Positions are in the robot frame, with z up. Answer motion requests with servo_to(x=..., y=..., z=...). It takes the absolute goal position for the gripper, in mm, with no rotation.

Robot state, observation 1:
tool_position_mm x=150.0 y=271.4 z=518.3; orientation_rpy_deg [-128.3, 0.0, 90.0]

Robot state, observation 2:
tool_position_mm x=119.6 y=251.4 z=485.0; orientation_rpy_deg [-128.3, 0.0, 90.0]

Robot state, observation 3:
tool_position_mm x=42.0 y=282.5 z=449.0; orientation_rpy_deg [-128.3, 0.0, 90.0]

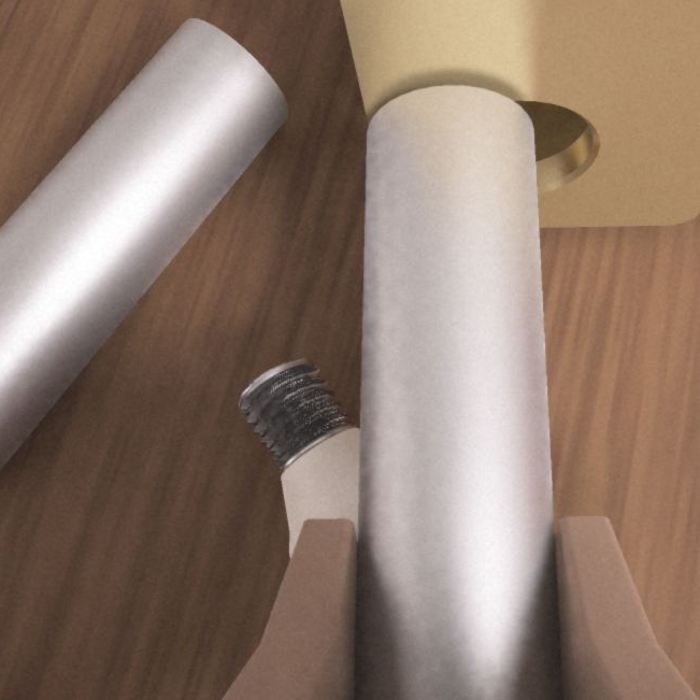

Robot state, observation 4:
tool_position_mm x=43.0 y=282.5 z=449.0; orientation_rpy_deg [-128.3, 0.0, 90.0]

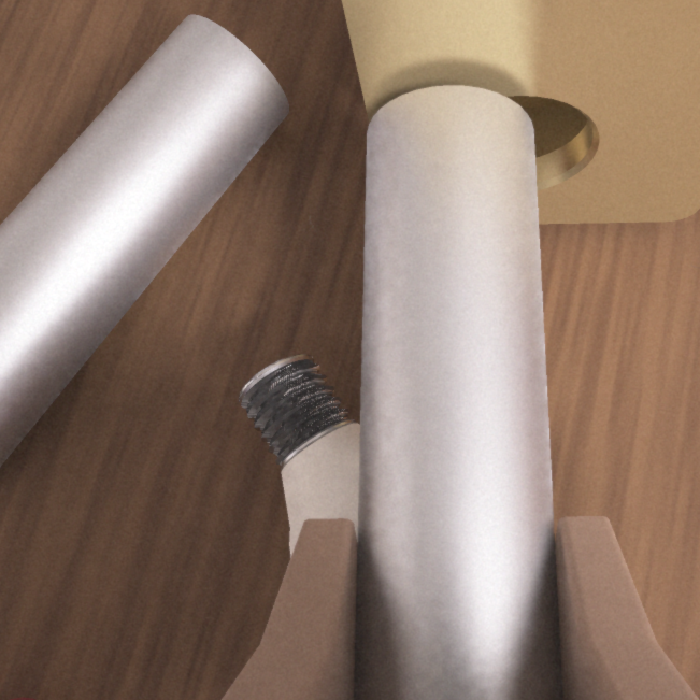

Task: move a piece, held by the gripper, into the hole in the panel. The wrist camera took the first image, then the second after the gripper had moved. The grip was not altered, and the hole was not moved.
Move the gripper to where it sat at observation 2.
servo_to(x=119.6, y=251.4, z=485.0)
